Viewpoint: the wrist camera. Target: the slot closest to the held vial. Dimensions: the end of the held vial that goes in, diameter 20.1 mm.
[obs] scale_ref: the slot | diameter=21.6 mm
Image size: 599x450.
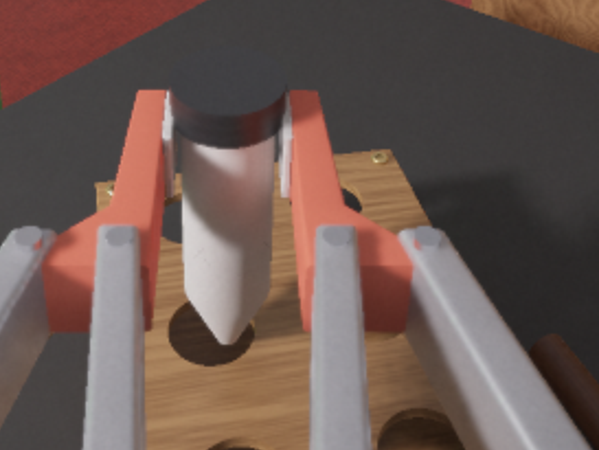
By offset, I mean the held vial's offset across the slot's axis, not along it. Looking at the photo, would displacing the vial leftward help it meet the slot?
Yes

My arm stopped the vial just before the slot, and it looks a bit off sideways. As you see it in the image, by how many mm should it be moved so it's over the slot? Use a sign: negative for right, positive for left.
+3.9 mm

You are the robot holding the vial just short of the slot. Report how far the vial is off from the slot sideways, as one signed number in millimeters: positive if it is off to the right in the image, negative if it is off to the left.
+3.9 mm

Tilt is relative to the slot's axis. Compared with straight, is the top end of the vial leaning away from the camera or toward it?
Toward

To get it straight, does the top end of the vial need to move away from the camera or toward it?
Away

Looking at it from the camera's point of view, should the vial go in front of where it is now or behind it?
behind

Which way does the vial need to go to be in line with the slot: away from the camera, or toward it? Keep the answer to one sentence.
It needs to go away from the camera.

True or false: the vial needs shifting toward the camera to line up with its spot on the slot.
False
